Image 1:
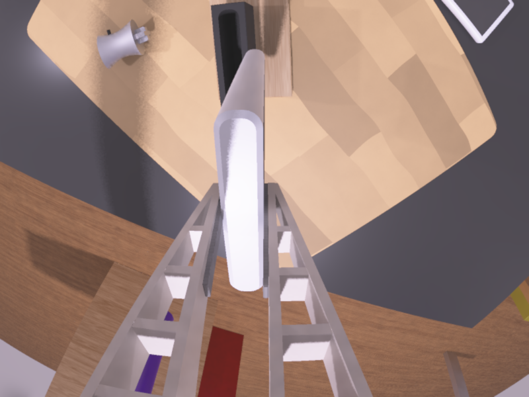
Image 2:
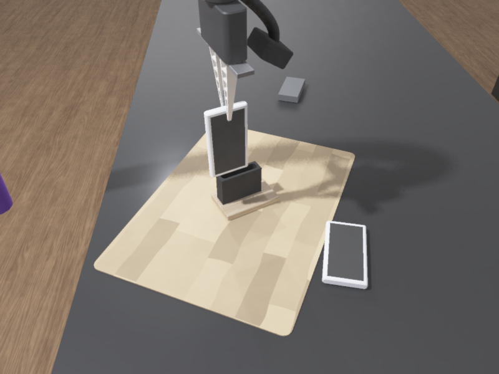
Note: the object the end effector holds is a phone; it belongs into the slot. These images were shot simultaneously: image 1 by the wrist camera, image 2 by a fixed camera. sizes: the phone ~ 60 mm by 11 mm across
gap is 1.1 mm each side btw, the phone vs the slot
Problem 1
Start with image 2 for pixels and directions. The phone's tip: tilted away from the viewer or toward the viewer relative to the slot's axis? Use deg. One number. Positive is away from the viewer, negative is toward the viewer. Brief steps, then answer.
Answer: If it were straight, the phone would be seen about 52° from end-on
It's seen about 47° from end-on
Its tail end leans 52 - 47 = 5° toward the viewer, so its tip points away from the viewer
Answer: 5

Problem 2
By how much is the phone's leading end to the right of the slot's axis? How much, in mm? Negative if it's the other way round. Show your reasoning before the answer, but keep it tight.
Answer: Tip at [229, 170], slot at [238, 170]
Gap along the axis ≈ 21.1 mm
Pushed straight in, it lands at [229, 181]
Its miss has a component of 9.7 px to the left
Scale that way ≈ 0.65 px/mm
Offset = 9.7 / 0.65 = 14.9 mm
Answer: -14.9

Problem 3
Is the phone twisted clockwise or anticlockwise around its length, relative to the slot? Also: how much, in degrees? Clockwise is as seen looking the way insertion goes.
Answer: clockwise, 3°

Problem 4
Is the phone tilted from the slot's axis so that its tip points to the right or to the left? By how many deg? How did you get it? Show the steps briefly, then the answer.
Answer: Tip at [229, 170]
50 mm back along its center line: [227, 144]
If it were straight, that would be at [228, 142]
The difference has a component of 0.4 px to the left
At about 0.71 px/mm, that's 0.4 / 0.71 = 0.6 mm
Its tail end leans asin(0.6 / 50) = 1° that way, so its tip points to the right
Answer: right, 1°

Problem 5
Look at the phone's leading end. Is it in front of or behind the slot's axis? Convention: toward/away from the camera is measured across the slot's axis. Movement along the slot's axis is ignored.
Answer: in front
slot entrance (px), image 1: [231, 56]
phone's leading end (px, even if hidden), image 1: [255, 99]
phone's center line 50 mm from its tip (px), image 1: [251, 131]
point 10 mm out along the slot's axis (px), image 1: [228, 58]
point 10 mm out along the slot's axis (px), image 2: [238, 165]
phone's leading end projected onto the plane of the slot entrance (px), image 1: [258, 91]

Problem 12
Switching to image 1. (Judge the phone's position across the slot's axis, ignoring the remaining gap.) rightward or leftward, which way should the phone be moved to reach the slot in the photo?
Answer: leftward

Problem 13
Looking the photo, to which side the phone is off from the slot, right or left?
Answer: Right
